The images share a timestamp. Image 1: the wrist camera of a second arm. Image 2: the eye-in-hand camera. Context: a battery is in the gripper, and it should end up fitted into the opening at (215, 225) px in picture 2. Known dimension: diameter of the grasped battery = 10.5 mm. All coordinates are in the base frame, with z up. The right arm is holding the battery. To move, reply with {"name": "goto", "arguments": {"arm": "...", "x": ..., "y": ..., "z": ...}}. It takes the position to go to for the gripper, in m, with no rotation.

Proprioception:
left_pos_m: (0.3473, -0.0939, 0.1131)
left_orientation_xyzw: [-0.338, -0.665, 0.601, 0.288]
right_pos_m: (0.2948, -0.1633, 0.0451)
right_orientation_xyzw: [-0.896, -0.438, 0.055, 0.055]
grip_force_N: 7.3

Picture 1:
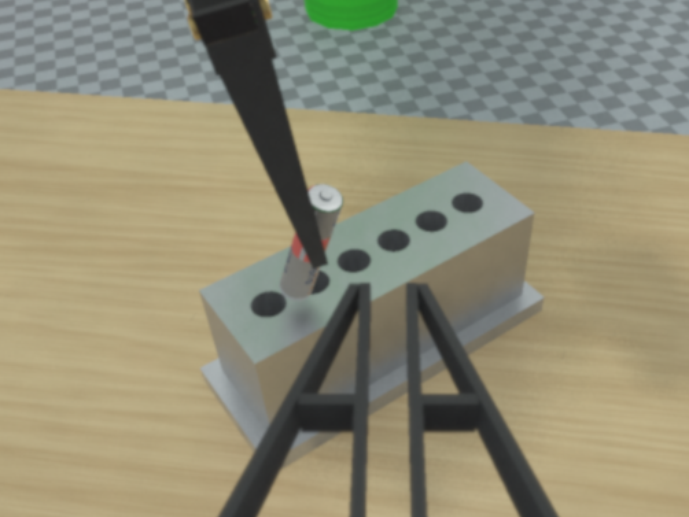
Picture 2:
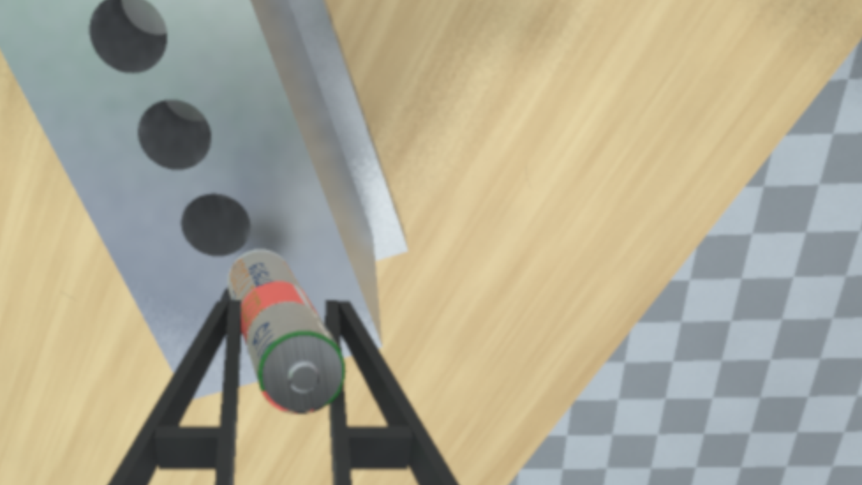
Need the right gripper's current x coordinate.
0.2948 m
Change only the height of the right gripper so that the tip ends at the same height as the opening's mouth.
{"name": "goto", "arguments": {"arm": "right", "x": 0.2948, "y": -0.1633, "z": 0.0385}}
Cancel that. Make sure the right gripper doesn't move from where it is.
{"name": "goto", "arguments": {"arm": "right", "x": 0.2948, "y": -0.1633, "z": 0.0451}}
